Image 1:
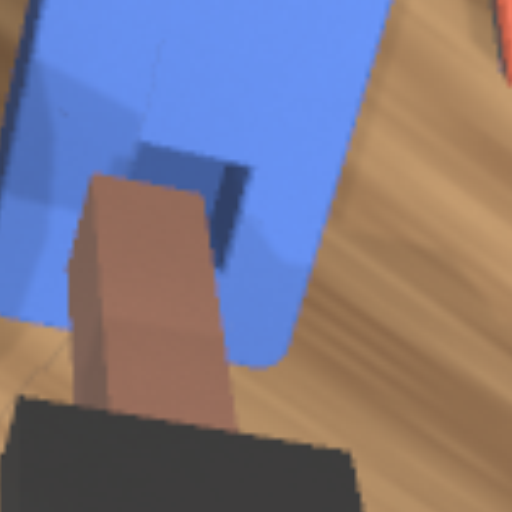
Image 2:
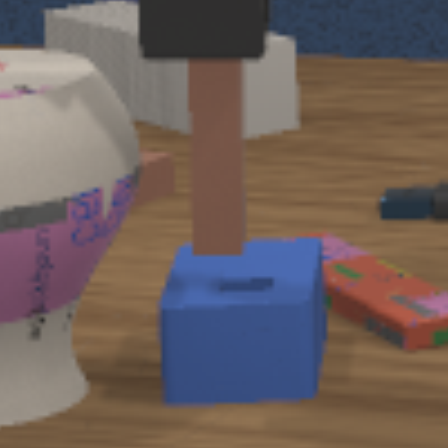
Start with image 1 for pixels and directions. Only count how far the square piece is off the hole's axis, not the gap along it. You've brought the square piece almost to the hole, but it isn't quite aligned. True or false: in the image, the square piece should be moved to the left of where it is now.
False
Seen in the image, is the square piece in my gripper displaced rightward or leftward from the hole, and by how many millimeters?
Leftward, 4 mm
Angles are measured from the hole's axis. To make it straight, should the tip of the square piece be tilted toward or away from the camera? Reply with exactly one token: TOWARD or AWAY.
AWAY
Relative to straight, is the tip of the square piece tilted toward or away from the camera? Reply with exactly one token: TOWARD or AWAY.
TOWARD
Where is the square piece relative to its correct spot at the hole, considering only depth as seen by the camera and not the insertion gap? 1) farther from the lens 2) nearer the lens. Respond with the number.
2
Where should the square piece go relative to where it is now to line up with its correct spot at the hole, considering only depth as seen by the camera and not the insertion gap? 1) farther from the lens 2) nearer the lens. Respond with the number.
1
